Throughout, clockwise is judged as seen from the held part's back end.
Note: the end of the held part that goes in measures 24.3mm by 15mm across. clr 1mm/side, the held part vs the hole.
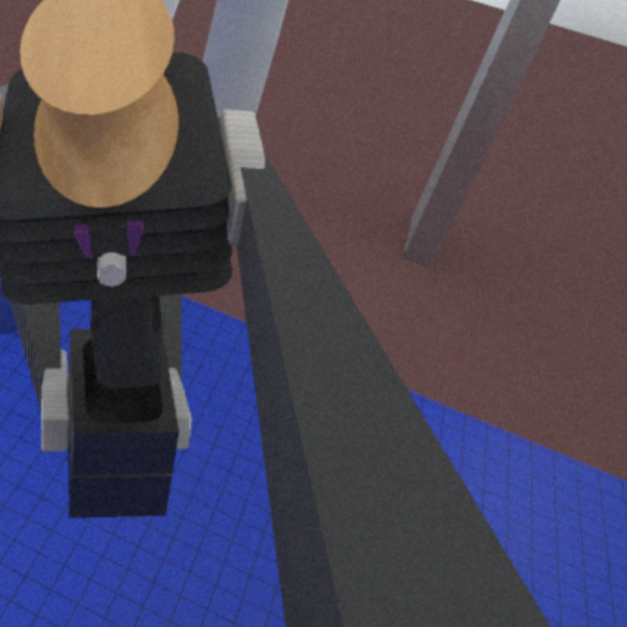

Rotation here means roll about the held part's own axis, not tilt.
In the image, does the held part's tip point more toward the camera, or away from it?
Away

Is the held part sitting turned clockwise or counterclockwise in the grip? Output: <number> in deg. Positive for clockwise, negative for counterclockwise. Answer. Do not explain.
-2.0

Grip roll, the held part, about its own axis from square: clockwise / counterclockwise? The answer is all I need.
Counterclockwise
